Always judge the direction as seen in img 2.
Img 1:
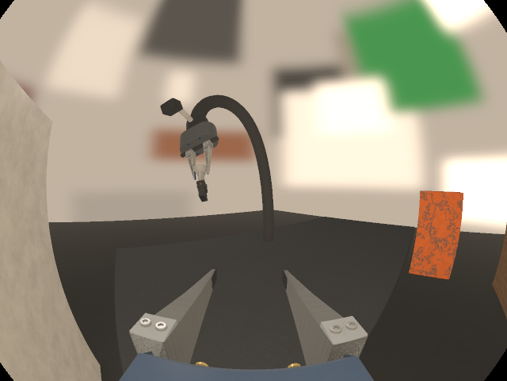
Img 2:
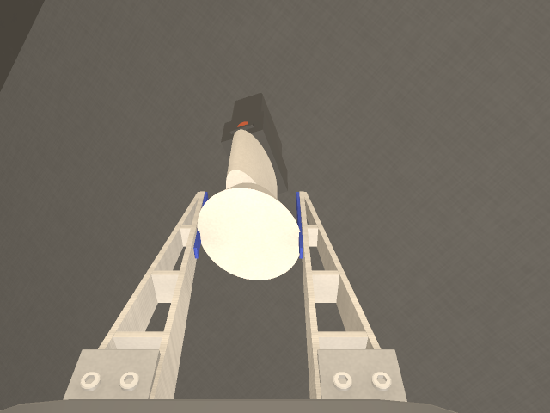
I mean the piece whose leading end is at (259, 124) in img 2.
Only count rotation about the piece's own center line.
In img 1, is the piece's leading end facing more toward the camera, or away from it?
toward

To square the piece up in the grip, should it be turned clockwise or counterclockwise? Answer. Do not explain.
clockwise
